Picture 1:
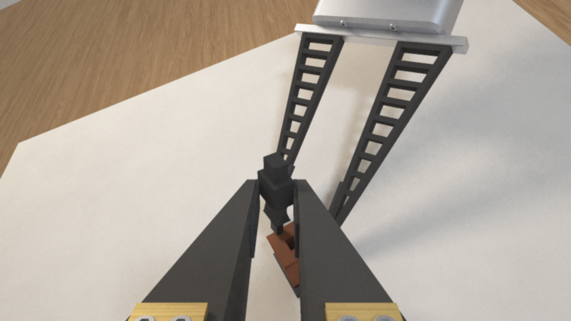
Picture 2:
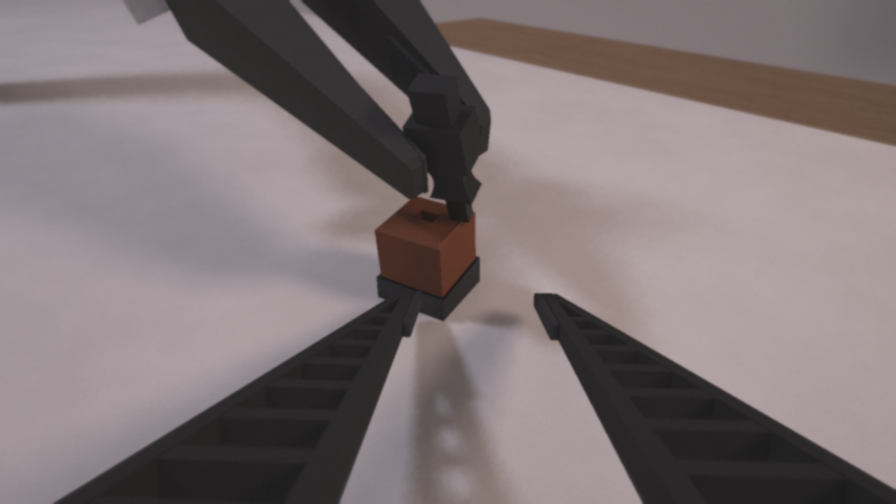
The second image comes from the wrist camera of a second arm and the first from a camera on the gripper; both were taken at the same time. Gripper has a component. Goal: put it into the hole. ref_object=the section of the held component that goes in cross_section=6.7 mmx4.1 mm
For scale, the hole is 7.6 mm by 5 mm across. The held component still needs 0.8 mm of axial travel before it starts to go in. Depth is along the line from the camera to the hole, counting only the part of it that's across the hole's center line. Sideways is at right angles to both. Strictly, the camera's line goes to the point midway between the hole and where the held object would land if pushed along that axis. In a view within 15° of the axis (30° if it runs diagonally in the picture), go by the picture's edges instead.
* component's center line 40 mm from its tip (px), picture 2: (438, 114)
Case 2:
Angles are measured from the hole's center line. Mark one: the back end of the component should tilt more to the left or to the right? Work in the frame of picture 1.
left
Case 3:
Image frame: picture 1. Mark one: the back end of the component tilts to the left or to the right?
right
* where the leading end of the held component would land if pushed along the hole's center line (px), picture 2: (461, 219)
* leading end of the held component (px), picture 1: (276, 230)
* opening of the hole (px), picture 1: (291, 242)
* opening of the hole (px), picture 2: (426, 215)
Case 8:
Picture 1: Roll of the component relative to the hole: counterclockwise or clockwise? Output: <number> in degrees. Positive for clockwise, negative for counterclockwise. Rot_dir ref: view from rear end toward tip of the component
-6
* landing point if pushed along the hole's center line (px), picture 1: (277, 231)
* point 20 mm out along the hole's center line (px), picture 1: (281, 221)
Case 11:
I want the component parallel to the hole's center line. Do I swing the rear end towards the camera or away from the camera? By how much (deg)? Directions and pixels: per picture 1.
towards, 1°
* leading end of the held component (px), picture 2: (461, 217)
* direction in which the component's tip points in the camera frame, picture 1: [0.00, 0.78, 0.63]
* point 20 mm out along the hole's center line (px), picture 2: (422, 160)
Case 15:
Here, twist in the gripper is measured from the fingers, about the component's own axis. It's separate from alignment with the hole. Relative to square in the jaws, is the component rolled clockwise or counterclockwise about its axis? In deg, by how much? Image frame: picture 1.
counterclockwise, 31°
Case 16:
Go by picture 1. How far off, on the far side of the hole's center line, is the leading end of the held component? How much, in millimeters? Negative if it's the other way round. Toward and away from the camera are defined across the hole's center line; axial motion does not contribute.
10.9
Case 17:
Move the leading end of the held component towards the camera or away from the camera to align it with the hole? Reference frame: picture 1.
towards
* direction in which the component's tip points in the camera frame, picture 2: [0.18, 0.62, 0.76]
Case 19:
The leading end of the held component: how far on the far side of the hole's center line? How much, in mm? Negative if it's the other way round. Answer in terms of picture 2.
-2.9
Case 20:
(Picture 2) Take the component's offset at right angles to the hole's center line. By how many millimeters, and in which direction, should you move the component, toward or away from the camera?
2.9 mm away from the camera
